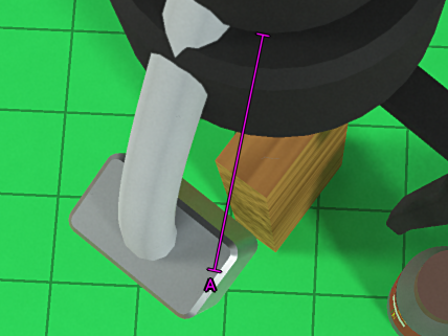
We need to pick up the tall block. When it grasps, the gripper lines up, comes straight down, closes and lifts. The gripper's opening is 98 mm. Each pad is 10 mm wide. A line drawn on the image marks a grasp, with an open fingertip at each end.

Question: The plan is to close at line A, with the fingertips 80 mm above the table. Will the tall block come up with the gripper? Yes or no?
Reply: No
